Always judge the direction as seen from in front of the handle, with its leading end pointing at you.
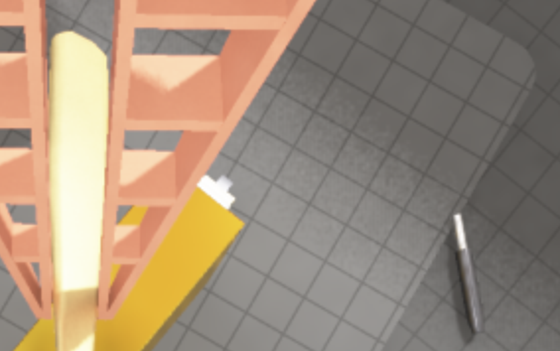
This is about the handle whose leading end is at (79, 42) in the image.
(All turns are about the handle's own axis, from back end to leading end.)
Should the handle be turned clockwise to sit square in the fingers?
Yes
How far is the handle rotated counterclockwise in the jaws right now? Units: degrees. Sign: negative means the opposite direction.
29
